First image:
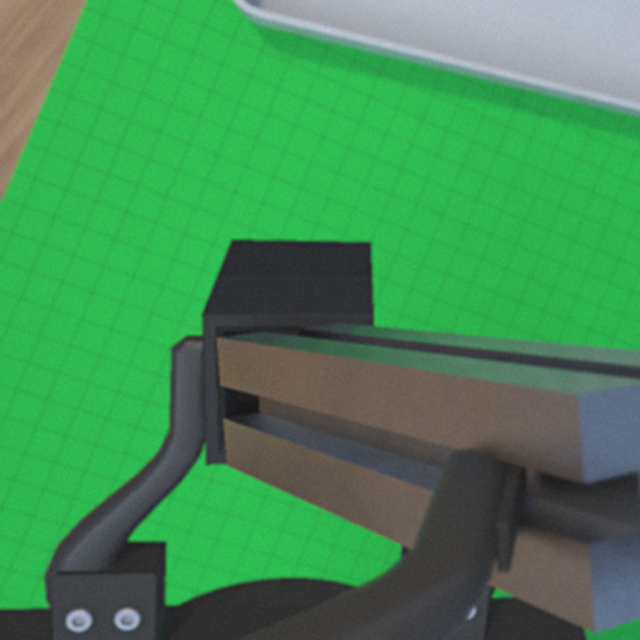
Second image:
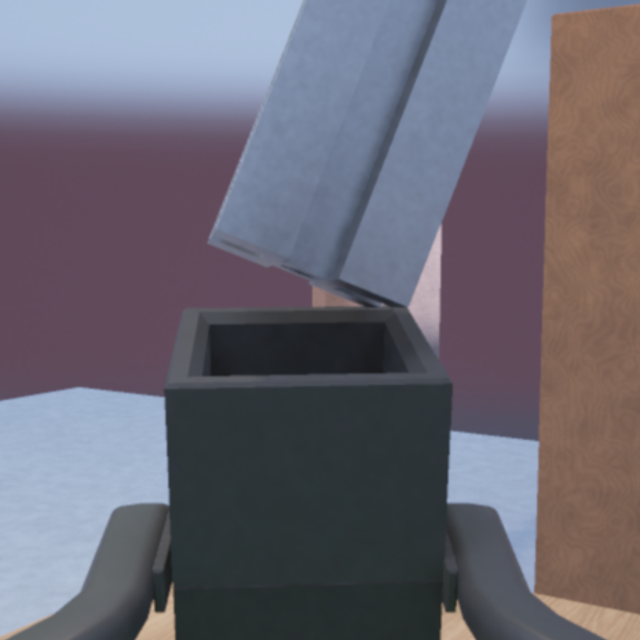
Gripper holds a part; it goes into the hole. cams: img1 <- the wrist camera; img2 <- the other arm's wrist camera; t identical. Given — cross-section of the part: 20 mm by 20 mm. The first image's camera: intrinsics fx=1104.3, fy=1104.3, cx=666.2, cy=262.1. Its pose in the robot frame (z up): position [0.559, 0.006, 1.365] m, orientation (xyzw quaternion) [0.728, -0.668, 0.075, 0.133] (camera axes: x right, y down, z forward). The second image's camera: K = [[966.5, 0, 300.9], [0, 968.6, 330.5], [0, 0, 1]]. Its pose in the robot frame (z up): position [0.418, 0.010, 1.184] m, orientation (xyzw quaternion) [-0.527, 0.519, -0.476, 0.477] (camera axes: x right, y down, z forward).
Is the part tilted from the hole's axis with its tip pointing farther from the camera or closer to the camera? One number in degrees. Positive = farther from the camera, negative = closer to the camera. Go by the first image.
20
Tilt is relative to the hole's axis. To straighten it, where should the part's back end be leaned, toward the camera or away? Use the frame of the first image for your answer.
It should be leaned away from the camera.
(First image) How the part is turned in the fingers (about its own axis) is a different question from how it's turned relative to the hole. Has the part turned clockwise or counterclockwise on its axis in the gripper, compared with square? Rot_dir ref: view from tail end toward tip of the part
Counterclockwise
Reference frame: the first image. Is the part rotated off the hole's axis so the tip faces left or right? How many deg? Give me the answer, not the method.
20° left
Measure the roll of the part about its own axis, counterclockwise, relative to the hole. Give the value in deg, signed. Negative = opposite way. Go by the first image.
2
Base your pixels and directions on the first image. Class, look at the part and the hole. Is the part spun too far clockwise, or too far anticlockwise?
anticlockwise
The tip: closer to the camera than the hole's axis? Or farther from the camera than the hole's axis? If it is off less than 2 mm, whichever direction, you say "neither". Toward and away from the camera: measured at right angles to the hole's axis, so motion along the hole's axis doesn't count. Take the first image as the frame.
Closer
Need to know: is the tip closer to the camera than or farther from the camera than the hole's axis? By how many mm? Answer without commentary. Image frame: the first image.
2.5 mm closer
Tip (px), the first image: (286, 392)
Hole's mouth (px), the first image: (289, 390)
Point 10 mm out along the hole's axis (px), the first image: (285, 415)
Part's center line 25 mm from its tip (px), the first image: (347, 407)
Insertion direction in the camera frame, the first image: [-0.26, -0.29, 0.92]
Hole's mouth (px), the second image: (301, 339)
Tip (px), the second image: (299, 272)
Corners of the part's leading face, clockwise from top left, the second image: (216, 228), (408, 307), (366, 307), (207, 243)
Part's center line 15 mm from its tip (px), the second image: (350, 141)
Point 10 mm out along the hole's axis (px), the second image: (301, 245)
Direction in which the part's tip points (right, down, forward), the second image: [-0.36, 0.93, -0.03]
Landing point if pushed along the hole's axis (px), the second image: (299, 332)
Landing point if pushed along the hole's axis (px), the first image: (288, 376)
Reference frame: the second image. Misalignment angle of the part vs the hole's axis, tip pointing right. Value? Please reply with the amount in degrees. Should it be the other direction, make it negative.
-21
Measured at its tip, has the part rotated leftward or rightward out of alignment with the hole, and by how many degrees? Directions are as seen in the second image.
Leftward, 21°
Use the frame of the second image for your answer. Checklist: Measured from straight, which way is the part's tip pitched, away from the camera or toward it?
The tip is pitched 18° toward the camera.
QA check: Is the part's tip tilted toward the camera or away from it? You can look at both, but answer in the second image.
The tip is tilted 18° toward the camera.
